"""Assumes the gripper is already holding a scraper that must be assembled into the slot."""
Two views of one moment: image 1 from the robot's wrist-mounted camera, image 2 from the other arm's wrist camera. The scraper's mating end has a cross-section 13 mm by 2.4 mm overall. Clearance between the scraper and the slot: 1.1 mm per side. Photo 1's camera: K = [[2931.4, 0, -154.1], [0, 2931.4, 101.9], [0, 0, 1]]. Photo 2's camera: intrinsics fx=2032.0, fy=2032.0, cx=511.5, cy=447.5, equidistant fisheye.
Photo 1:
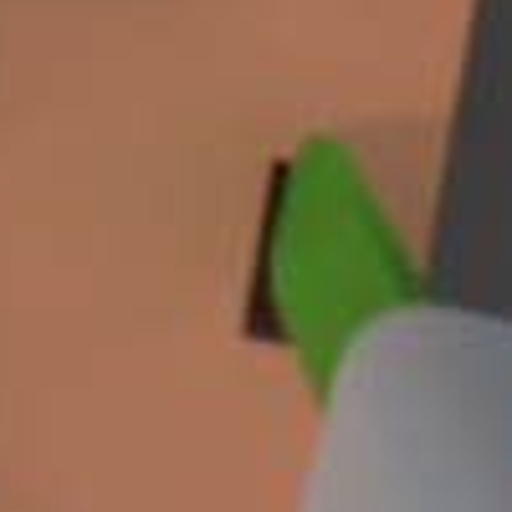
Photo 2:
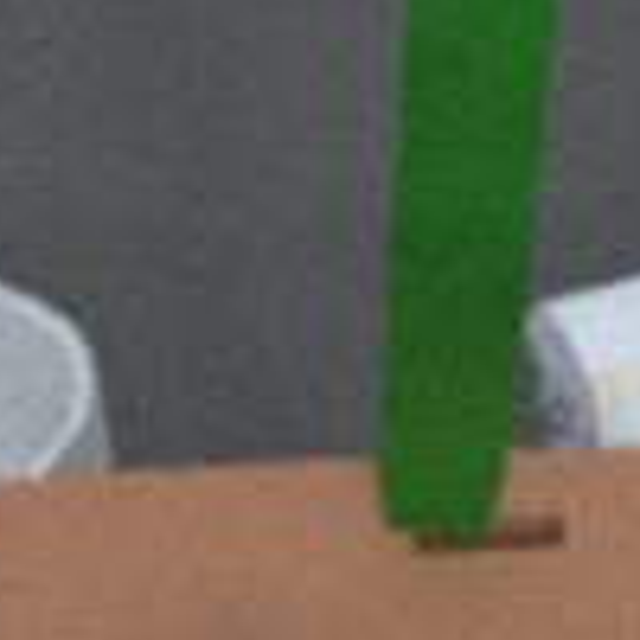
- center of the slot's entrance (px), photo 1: (283, 252)
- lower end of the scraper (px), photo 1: (294, 191)
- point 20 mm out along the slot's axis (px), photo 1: (278, 282)
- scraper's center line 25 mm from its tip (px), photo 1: (331, 268)
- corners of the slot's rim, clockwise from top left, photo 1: (271, 157), (327, 167), (294, 348), (239, 337)
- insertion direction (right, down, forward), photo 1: [0.17, -0.06, 0.98]
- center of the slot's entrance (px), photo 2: (488, 534)
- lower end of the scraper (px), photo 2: (435, 532)
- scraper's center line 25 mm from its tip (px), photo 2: (453, 325)
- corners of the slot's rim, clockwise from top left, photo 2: (412, 521), (562, 513), (565, 547), (413, 555)
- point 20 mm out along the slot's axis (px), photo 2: (482, 392)
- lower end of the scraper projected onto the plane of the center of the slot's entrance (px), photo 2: (436, 537)
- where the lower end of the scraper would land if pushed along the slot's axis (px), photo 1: (294, 190)
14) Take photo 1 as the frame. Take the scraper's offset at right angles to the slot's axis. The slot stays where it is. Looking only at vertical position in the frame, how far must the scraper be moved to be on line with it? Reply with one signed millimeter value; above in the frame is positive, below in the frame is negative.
-5 mm
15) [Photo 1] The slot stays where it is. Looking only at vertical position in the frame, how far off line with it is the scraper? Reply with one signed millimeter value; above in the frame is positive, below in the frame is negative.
+5 mm
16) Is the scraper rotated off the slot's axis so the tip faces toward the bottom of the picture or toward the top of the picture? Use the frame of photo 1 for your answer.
up
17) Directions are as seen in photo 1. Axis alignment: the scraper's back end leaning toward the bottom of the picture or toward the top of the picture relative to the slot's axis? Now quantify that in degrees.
8° down
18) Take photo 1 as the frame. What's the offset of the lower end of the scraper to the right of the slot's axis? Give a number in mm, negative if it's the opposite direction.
1
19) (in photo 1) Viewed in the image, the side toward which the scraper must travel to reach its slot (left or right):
Left
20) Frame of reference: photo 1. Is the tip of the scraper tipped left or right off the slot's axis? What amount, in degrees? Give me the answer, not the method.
7° left
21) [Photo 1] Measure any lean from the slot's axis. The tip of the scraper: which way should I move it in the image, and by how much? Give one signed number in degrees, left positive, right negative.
-7°
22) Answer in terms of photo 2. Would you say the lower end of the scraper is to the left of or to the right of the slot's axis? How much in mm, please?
5 mm left
